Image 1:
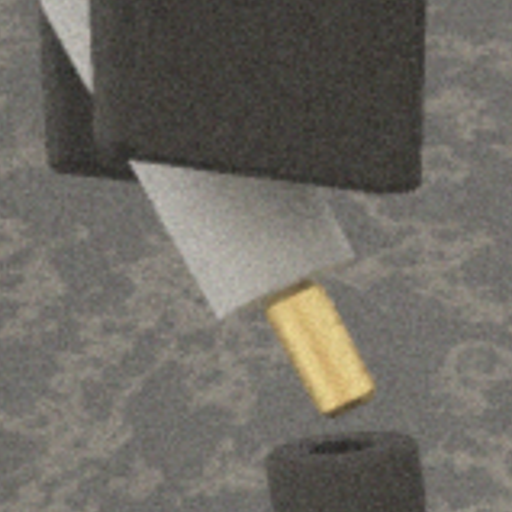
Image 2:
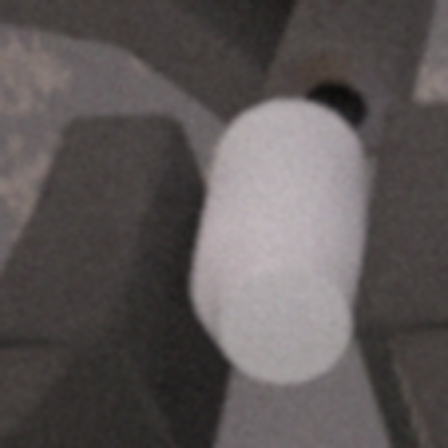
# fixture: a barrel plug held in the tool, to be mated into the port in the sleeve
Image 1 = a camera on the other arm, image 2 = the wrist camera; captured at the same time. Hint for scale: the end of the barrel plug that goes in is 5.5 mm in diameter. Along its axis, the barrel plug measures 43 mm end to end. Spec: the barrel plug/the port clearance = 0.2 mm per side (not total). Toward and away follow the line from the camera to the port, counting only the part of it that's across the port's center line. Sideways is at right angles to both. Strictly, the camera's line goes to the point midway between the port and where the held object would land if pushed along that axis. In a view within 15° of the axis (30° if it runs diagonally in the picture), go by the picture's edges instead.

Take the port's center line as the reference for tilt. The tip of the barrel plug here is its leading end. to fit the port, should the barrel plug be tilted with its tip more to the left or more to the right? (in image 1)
left
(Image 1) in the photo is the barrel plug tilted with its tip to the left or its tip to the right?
right
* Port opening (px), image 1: (341, 447)
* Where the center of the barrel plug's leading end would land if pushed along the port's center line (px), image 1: (359, 452)
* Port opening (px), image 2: (336, 106)
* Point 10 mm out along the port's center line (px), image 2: (316, 168)
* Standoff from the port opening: 3.9 mm
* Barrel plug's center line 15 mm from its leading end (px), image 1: (263, 243)
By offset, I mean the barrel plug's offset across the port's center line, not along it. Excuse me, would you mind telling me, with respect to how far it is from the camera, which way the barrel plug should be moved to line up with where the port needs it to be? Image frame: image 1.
Farther from the camera
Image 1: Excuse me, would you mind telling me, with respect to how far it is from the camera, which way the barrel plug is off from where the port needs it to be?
Too near the camera
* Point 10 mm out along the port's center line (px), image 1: (324, 334)
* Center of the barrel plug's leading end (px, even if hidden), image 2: (291, 134)
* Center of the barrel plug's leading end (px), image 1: (352, 408)
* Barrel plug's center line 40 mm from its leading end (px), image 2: (286, 305)
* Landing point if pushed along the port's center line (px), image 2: (300, 110)
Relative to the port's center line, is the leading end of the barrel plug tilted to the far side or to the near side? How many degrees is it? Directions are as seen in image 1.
Near side, 8°
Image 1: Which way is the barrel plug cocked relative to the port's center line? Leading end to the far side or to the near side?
Near side
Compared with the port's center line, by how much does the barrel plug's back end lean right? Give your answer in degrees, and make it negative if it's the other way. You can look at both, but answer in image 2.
5
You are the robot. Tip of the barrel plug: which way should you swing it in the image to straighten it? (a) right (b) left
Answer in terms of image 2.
a
